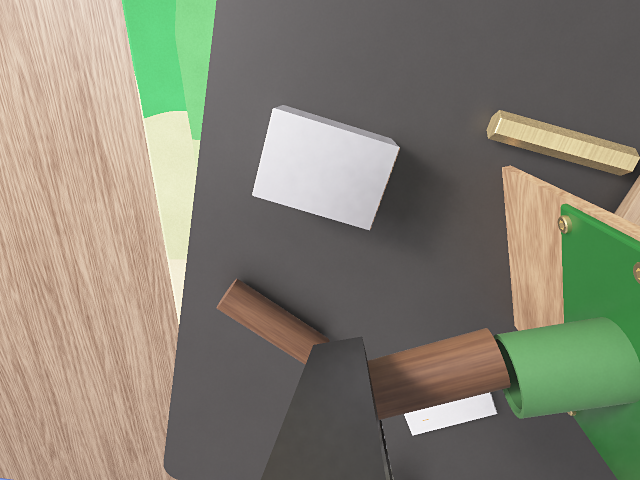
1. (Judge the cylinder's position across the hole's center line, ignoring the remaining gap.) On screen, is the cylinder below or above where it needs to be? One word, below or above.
above

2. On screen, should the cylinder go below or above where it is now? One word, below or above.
below

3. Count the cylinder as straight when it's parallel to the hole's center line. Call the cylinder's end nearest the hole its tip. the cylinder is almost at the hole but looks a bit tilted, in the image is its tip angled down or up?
its tip is angled up.

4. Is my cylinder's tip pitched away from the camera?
No.

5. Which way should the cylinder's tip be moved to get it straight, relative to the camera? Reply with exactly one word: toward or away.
away
